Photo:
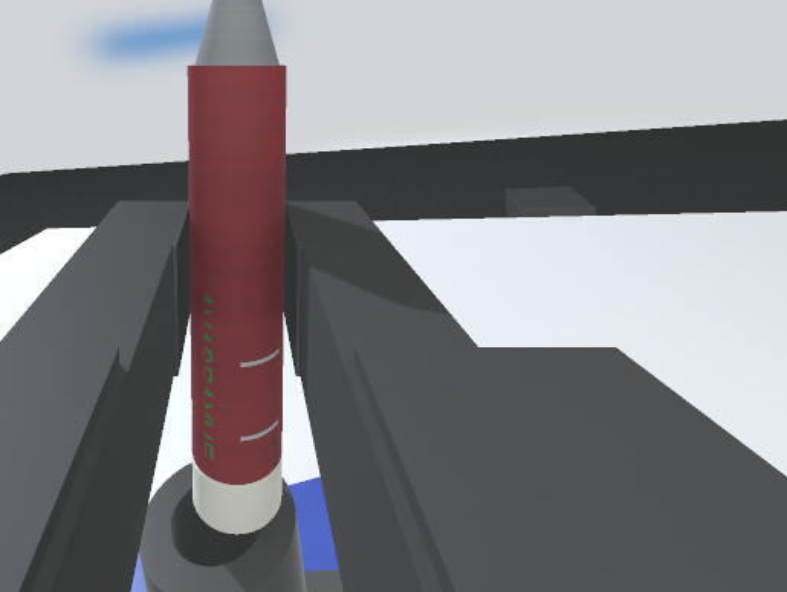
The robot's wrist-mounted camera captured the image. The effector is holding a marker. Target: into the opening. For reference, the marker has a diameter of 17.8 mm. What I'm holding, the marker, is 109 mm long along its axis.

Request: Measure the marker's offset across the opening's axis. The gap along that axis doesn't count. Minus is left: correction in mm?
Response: -4 mm
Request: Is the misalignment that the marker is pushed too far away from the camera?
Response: Yes
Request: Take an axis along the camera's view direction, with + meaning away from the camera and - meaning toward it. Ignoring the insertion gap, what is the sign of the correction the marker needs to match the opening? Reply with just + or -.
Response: -
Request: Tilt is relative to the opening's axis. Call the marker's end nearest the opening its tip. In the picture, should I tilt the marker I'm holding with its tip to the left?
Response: No
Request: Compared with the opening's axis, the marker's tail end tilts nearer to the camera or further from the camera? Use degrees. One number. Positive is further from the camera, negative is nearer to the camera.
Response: -1
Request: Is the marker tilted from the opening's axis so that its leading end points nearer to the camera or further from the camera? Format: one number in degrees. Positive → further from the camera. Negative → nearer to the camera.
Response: 1
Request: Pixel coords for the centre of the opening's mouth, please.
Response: x=217, y=517
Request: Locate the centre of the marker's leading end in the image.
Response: x=237, y=495
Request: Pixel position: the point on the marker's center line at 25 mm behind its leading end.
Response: x=237, y=379
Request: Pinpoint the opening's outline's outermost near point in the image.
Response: x=223, y=564
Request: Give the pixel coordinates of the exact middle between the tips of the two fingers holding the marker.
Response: x=237, y=248
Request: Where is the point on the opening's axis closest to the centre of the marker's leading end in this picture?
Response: x=215, y=506
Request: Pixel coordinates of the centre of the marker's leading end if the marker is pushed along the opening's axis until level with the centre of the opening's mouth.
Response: x=238, y=506
